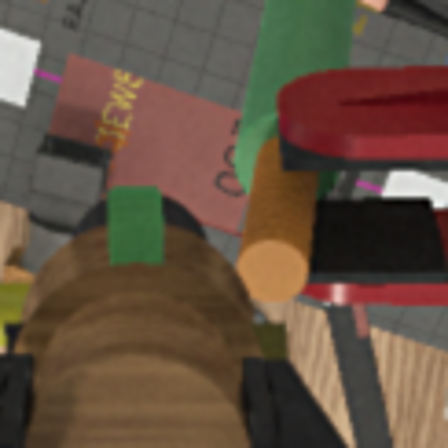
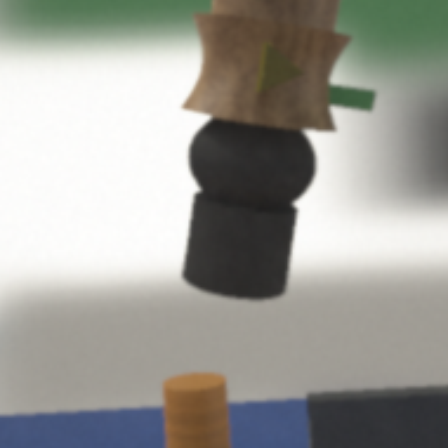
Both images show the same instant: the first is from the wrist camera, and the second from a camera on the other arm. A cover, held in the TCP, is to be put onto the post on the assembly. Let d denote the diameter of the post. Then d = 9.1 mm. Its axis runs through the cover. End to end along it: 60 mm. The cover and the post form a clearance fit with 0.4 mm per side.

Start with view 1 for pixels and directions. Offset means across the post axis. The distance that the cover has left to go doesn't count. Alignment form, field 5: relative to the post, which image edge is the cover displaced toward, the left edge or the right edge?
Left edge

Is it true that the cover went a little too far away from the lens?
No

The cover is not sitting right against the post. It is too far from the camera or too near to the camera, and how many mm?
Too near to the camera, by 4.3 mm.

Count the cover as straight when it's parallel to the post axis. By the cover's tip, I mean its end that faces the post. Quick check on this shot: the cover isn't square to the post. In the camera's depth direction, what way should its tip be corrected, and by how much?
Toward the camera, 13°

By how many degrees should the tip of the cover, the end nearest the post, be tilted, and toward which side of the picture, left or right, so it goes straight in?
5° to the right

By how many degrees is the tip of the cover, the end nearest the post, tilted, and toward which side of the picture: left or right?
5° to the left
